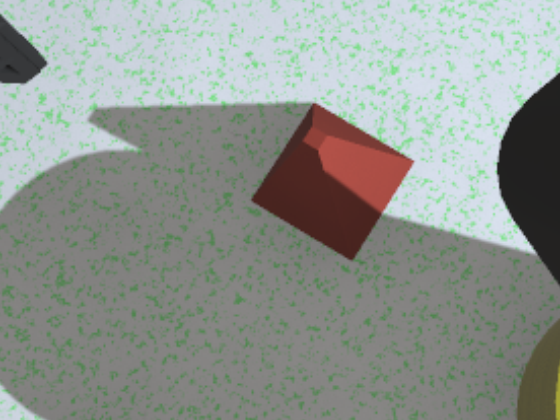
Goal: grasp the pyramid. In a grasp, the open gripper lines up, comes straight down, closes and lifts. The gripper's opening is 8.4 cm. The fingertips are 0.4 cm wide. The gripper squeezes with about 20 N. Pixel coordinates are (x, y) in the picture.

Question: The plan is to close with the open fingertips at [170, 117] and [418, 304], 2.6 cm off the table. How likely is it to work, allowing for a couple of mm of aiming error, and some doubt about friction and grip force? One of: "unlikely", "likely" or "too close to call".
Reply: unlikely
